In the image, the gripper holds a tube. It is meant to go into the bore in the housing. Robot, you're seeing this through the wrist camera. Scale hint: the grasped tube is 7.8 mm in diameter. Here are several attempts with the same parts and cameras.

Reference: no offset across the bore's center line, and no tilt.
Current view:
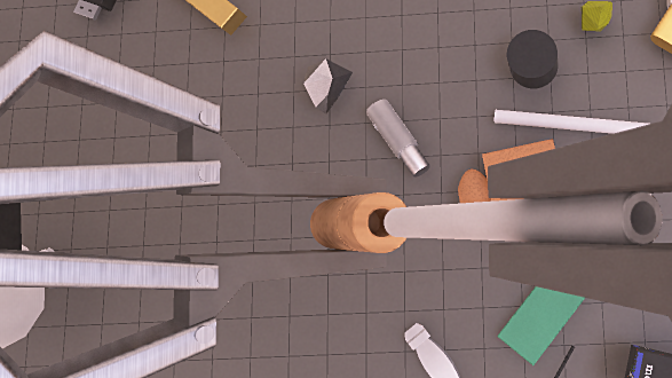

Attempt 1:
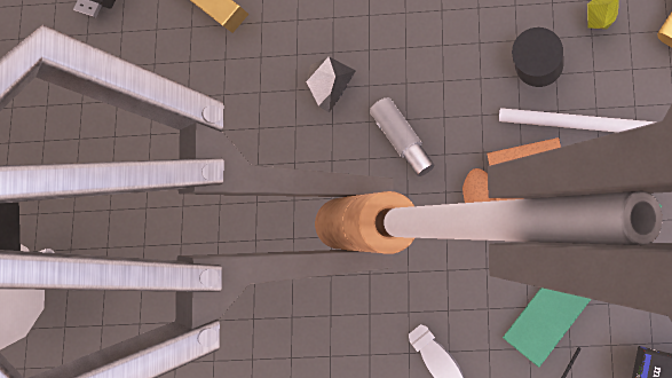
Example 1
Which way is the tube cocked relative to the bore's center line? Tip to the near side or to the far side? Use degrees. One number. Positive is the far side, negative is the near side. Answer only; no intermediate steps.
0

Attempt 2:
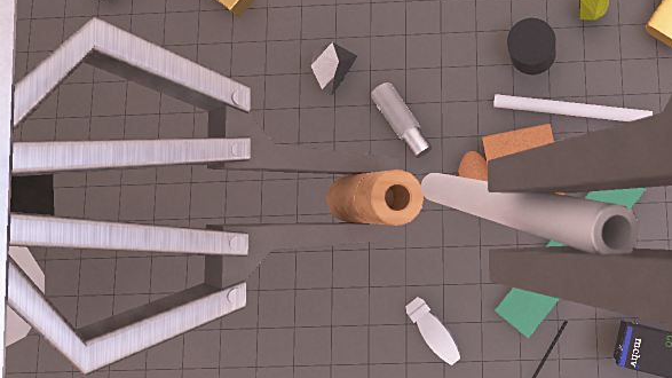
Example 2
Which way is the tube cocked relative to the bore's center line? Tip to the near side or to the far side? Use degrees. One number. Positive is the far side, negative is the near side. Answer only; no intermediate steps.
10

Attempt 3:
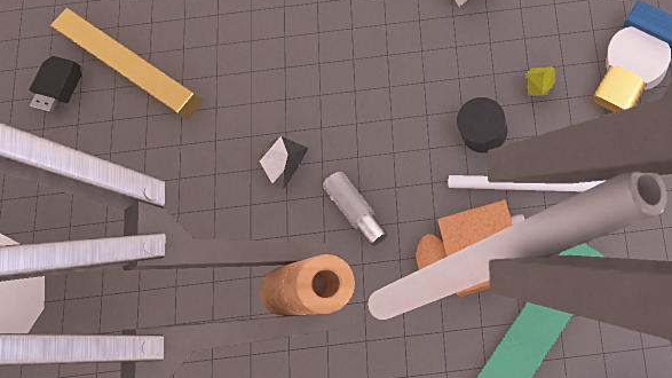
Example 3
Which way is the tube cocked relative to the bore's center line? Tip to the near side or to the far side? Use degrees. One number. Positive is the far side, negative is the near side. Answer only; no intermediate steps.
-3

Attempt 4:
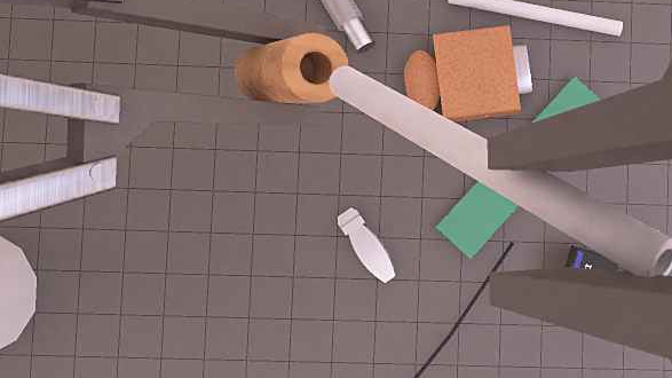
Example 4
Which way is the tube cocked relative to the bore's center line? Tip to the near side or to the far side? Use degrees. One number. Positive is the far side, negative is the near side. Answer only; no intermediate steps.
-7

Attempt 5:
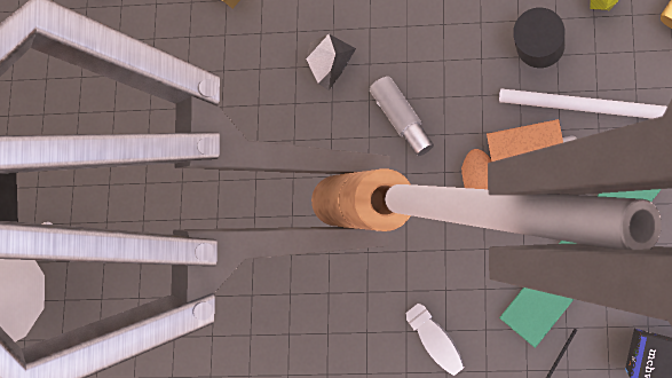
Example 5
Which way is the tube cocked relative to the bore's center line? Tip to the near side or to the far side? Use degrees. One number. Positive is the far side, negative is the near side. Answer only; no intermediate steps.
0

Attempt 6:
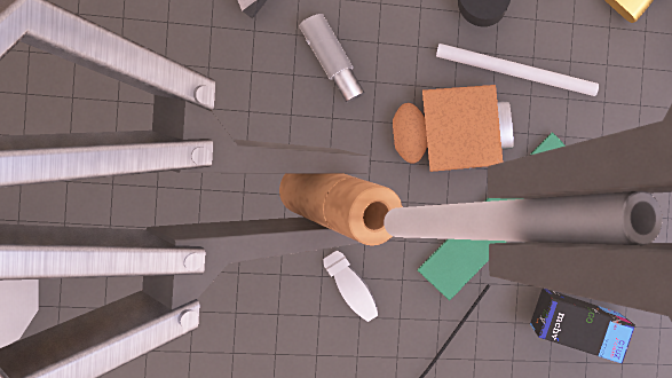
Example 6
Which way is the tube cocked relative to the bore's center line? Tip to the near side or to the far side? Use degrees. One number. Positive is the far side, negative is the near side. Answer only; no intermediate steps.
15
